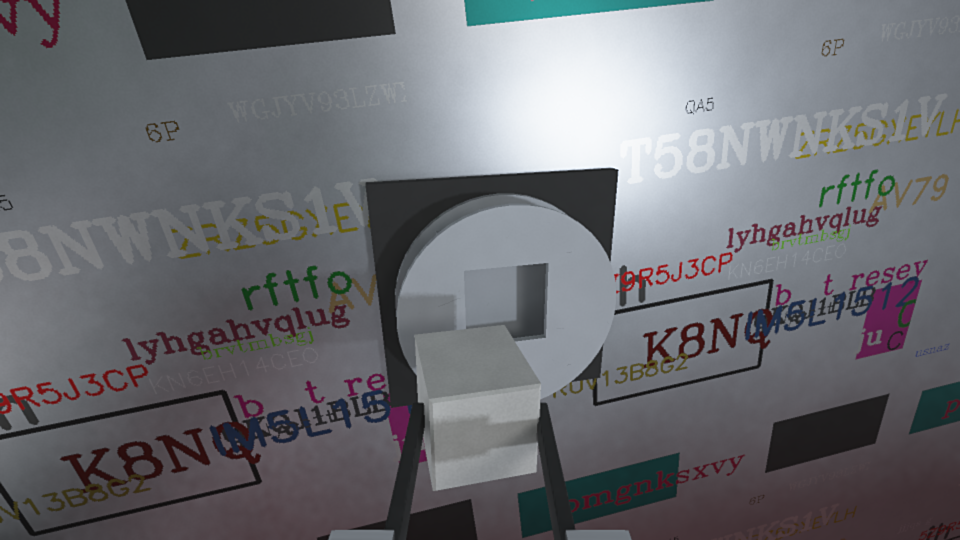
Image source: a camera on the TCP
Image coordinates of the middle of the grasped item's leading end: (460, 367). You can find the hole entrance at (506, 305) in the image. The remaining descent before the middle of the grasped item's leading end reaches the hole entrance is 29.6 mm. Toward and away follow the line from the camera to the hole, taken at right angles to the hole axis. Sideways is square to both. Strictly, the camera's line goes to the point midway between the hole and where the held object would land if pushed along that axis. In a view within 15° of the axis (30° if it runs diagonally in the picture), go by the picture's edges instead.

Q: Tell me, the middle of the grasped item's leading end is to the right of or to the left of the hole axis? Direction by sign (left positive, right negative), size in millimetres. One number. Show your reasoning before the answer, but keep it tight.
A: Leading end at (460, 367), hole at (506, 305)
Gap along the axis ≈ 29.6 mm
Pushed straight in, it lands at (450, 331)
Its miss has a component of 62.2 px left
Scale that way ≈ 2.24 px/mm
Offset = 62.2 / 2.24 = 27.8 mm
Final answer: 27.8
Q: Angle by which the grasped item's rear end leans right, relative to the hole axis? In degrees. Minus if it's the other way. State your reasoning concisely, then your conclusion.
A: Leading end at (460, 367)
30 mm back along its center line: (478, 416)
If it were straight, that would be at (475, 418)
The difference has a component of 3.7 px right
At about 3.06 px/mm, that's 3.7 / 3.06 = 1.2 mm
Its rear end leans asin(1.2 / 30) = 2° that way, so its leading end points left
Final answer: 2
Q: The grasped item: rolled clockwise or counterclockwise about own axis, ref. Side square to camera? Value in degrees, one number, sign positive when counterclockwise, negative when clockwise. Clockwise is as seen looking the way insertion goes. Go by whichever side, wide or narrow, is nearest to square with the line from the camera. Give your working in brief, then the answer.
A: Across its leading end, its midline runs from (419, 373) to (500, 362)
Square to the camera, that would run from (421, 383) to (499, 352)
So it's rolled about 16° clockwise
Final answer: -16
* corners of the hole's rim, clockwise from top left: (463, 270), (548, 262), (545, 337), (466, 347)
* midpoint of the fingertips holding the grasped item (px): (480, 412)
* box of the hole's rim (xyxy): [463, 262, 548, 347]
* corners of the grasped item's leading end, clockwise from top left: (417, 335), (501, 326), (499, 397), (420, 408)
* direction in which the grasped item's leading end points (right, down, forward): [-0.23, -0.34, 0.91]
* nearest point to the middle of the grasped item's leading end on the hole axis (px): (525, 338)
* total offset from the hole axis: 27.7 mm
